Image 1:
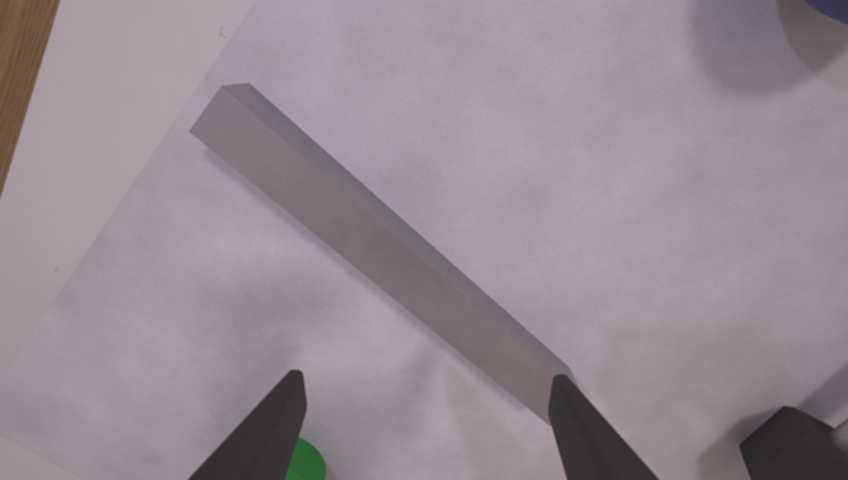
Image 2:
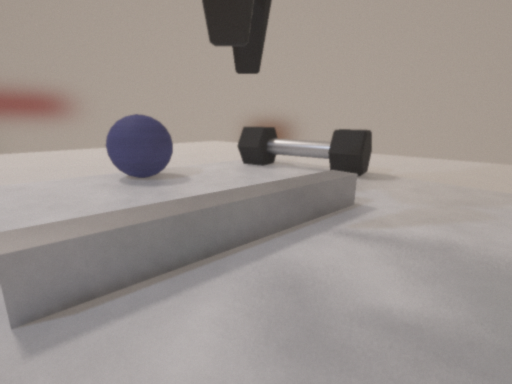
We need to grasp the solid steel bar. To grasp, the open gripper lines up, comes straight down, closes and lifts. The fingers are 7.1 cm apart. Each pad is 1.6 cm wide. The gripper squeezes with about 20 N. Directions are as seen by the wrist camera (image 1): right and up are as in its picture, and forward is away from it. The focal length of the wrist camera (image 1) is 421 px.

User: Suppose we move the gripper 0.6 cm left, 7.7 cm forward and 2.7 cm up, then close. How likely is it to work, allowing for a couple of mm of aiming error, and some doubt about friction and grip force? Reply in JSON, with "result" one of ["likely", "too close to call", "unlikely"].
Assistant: {"result": "unlikely"}

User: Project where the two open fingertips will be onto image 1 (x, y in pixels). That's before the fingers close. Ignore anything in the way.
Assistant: (338, 274) and (488, 276)

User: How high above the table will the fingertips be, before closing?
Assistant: 1.6 cm
